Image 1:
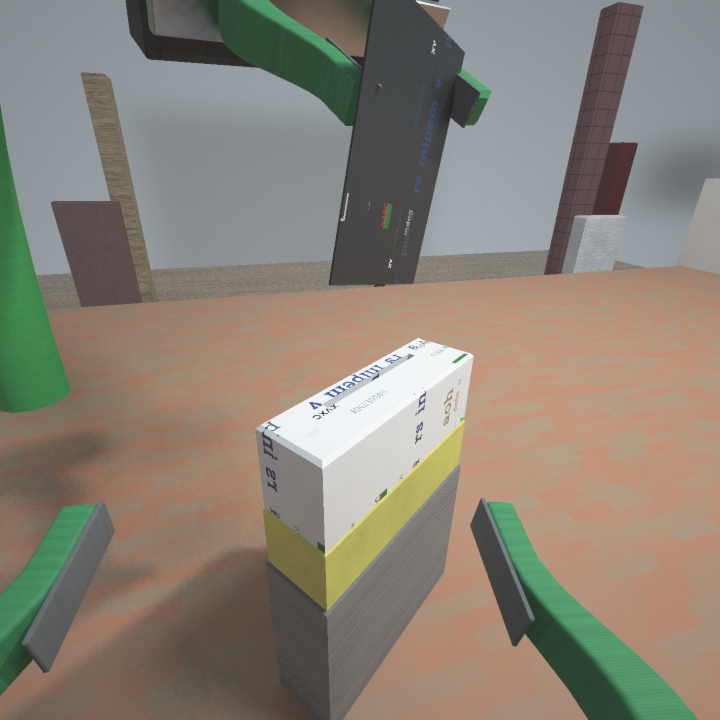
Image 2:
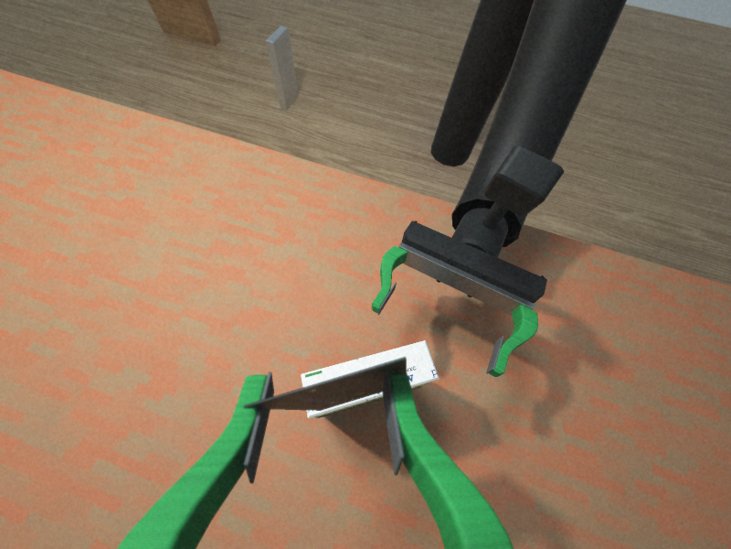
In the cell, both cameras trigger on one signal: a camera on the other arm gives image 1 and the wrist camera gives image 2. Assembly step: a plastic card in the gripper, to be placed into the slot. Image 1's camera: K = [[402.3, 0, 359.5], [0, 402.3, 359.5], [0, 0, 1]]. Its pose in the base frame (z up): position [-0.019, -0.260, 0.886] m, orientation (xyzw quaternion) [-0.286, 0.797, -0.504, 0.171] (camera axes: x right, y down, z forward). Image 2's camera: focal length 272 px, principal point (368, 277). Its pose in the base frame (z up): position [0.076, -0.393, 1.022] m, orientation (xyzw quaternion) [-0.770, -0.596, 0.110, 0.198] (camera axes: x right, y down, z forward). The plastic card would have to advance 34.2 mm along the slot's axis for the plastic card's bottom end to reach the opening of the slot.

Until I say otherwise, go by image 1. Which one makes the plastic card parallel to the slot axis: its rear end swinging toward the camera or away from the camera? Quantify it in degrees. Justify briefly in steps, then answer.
If it were straight, the plastic card would be seen about 75° from end-on
It's seen about 82° from end-on
Its rear end leans 82 - 75 = 7° away from the camera, so its tip points toward the camera
Answer: Toward, 7°
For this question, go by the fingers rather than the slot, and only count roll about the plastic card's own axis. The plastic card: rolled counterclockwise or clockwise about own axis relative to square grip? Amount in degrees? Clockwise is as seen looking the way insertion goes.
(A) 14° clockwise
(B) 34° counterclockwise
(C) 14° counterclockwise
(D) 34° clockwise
C
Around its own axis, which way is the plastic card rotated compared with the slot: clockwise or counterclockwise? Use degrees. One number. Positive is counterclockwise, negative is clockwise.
0
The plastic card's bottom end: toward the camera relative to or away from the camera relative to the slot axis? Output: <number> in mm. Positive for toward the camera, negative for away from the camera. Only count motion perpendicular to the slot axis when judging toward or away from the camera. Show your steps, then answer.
Tip at (376, 284), slot at (373, 377)
Gap along the axis ≈ 34.2 mm
Pushed straight in, it lands at (373, 364)
Its miss has a component of 13.0 px away from the camera
Scale that way ≈ 1.11 px/mm
Offset = 13.0 / 1.11 = 11.7 mm
Answer: -11.7
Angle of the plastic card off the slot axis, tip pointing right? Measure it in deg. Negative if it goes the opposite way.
-9
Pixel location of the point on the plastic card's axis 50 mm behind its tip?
(404, 141)
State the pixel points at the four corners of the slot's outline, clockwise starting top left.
(321, 404), (408, 353), (415, 355), (328, 407)
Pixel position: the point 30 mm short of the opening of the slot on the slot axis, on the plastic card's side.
(376, 304)
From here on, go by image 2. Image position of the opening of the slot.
(371, 384)
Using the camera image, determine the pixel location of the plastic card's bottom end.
(363, 396)
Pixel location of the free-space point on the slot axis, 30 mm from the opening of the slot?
(374, 380)
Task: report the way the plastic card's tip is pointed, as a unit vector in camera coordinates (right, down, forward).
[0.13, 0.44, 0.89]
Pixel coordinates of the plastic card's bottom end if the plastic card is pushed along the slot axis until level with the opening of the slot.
(361, 398)
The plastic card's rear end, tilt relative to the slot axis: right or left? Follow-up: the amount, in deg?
Left, 11°
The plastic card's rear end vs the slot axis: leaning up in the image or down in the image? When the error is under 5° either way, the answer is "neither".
neither
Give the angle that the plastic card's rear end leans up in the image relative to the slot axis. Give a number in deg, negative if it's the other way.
1
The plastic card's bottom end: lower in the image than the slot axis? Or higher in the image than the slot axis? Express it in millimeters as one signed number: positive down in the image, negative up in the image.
9.3
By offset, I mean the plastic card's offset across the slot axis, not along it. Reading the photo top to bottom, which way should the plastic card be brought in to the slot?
Toward the top
